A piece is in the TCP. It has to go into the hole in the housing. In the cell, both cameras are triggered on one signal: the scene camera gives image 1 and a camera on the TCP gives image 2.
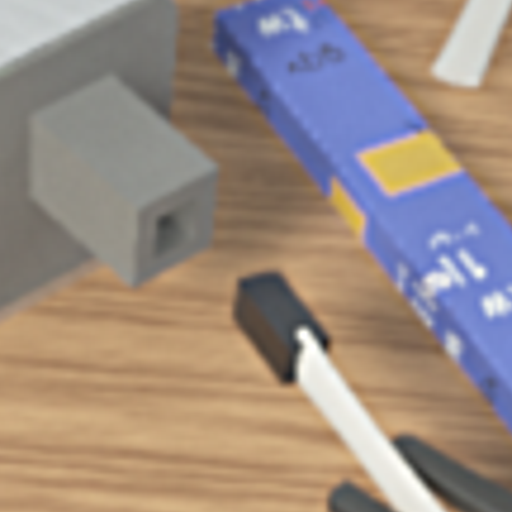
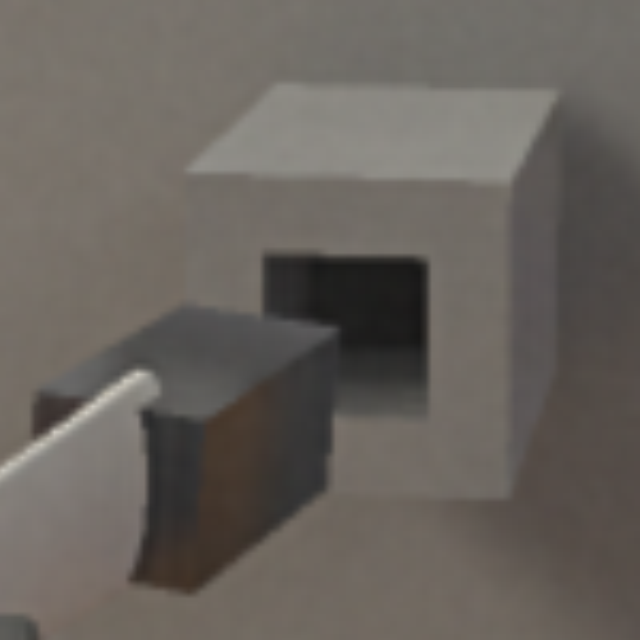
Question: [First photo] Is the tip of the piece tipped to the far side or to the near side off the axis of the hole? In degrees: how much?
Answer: 6° to the far side
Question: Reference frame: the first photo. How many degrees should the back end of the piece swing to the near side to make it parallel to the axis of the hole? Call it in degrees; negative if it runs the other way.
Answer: -6
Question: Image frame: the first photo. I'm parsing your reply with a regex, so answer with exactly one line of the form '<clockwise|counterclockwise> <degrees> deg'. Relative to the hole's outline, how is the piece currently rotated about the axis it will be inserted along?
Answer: clockwise 4 deg
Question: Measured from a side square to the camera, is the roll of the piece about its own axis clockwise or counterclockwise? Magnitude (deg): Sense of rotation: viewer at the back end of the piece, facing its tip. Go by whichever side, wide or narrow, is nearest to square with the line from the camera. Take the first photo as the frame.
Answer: Hard to tell from this view: somewhere between 48° clockwise and 5° clockwise. A closer look or another angle would help.
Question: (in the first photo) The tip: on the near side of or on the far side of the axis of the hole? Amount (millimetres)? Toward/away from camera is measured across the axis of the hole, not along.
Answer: 2.6 mm to the near side
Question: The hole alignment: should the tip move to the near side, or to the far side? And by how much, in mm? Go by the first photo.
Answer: 2.6 mm to the far side
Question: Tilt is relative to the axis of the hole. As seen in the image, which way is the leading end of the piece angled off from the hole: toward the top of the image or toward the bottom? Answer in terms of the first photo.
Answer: top
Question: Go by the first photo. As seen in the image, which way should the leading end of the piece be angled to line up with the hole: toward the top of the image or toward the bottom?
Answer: bottom
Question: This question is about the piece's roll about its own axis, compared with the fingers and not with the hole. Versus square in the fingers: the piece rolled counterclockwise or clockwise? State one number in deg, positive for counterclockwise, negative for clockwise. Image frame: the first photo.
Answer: -4
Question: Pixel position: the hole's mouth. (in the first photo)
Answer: [175, 228]
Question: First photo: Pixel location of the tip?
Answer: [251, 289]
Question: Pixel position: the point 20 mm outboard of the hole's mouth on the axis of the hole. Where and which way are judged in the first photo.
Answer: [242, 288]
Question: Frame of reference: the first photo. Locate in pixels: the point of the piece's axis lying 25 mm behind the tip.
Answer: [317, 377]
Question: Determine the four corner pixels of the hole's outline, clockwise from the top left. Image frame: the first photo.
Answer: [156, 219], [197, 196], [194, 238], [153, 260]
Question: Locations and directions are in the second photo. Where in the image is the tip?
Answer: [267, 388]
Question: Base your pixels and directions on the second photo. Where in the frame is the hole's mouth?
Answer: [346, 337]
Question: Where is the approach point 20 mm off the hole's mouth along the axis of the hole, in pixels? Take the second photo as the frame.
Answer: [292, 421]
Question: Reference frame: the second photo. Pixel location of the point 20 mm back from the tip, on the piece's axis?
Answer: [121, 487]
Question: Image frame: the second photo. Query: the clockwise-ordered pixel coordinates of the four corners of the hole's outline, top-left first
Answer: [263, 252], [430, 257], [429, 421], [263, 415]
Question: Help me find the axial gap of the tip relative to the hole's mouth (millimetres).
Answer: 23.2
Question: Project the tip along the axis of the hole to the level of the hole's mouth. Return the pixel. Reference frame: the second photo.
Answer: [333, 293]
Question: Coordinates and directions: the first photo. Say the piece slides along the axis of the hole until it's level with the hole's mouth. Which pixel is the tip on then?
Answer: [173, 219]
